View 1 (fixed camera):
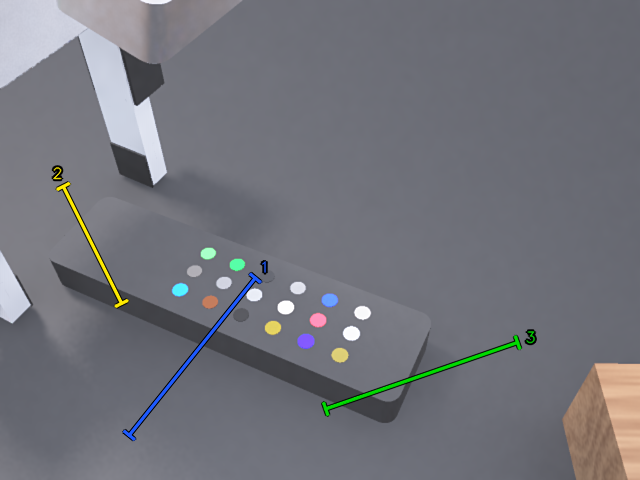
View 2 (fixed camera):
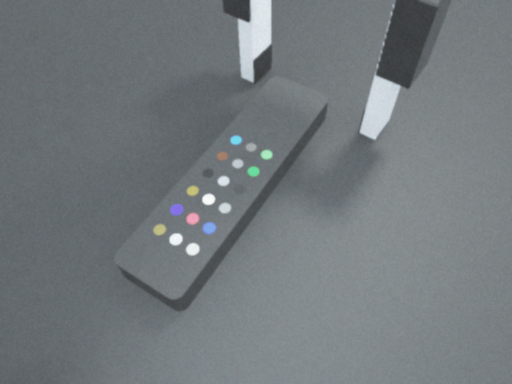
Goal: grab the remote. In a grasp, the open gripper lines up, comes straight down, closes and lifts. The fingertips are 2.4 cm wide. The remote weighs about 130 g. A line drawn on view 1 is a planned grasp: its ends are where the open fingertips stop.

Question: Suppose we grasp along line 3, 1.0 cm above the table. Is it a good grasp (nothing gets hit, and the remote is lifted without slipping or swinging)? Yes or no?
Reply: No
